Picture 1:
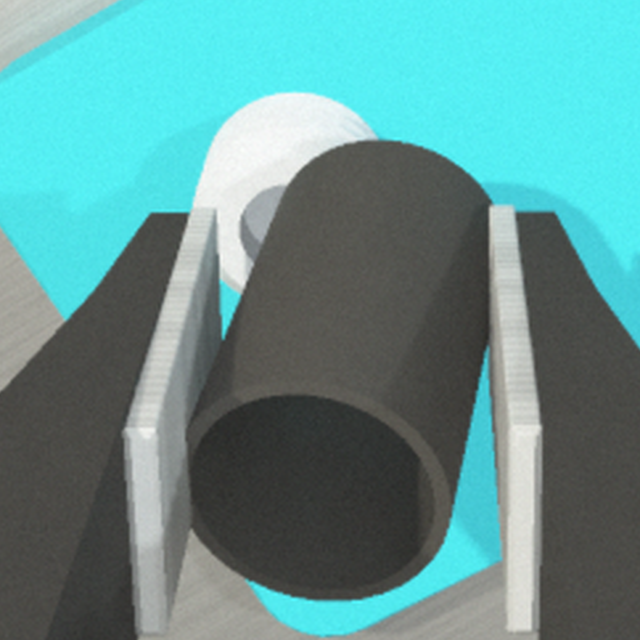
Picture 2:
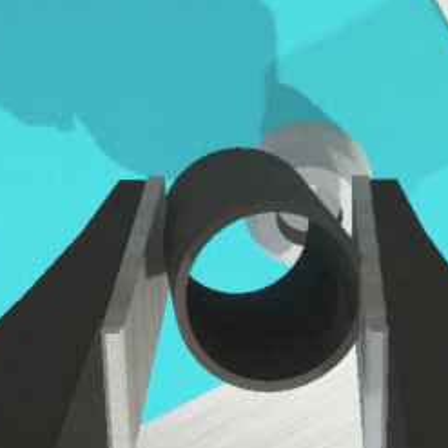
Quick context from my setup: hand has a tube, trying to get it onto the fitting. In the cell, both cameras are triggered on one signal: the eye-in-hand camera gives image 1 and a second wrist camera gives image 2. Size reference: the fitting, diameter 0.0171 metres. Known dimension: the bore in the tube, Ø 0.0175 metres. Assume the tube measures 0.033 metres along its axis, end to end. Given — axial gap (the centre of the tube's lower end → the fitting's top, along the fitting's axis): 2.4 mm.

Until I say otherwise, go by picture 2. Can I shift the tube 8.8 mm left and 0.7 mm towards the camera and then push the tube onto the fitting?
No. That move goes the wrong way. Swing the tube's rear end 8 degrees left and 11 degrees away from the camera, pivoting on its leading end. Move the tube 8.8 mm right and 0.7 mm towards the camera. Then push it straight on.
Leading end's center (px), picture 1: [390, 239]
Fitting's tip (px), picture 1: [288, 230]
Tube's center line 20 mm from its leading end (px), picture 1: [346, 380]
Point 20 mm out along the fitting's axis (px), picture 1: [271, 329]
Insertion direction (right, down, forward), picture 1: [-0.01, -0.34, 0.94]
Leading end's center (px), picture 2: [238, 225]
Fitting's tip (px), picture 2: [309, 216]
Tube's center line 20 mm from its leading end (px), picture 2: [257, 264]
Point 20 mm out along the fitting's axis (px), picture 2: [309, 285]
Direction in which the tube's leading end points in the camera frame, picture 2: [-0.16, -0.16, 0.97]
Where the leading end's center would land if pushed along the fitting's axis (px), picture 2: [239, 217]
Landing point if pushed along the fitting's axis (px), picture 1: [390, 228]
